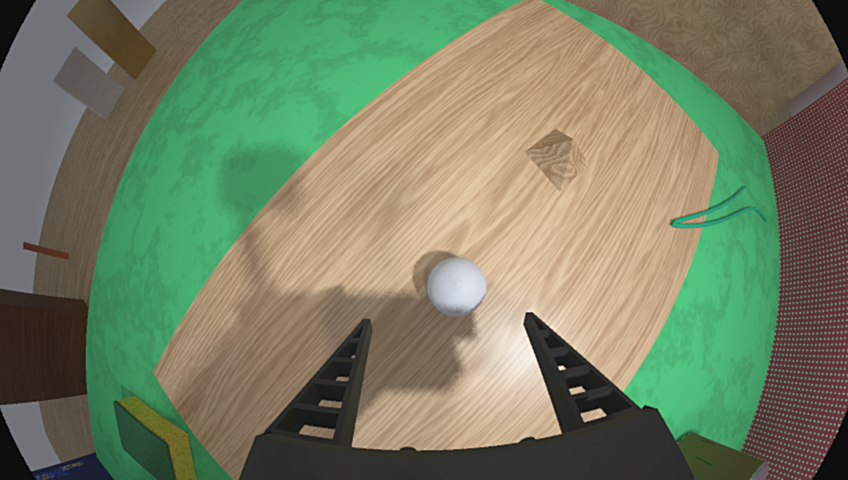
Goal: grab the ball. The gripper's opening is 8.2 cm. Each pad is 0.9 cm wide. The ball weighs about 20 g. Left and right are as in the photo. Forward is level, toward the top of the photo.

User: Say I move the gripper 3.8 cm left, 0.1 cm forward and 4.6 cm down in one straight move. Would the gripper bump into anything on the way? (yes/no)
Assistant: yes

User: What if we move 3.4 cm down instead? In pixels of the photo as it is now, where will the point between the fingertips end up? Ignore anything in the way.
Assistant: [445, 318]

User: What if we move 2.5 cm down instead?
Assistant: [446, 319]

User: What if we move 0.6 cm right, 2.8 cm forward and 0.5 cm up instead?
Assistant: [461, 269]

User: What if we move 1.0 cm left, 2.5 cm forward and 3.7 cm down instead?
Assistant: [430, 279]

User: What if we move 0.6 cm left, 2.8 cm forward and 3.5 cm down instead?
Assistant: [436, 275]

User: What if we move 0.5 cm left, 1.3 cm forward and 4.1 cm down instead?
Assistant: [437, 297]

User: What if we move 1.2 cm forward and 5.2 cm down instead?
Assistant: [444, 299]
